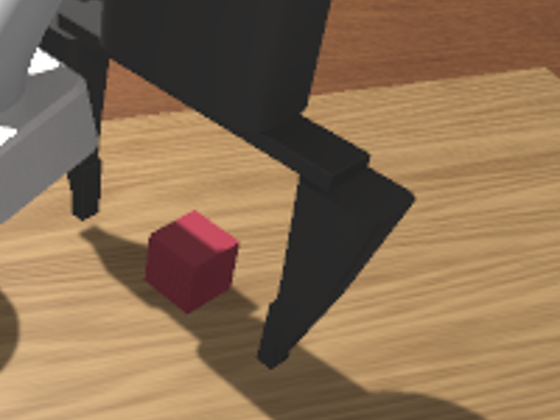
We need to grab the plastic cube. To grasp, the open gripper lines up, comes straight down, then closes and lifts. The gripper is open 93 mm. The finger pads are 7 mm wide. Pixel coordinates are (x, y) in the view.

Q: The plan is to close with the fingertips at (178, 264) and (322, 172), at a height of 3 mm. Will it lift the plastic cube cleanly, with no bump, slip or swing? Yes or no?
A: No
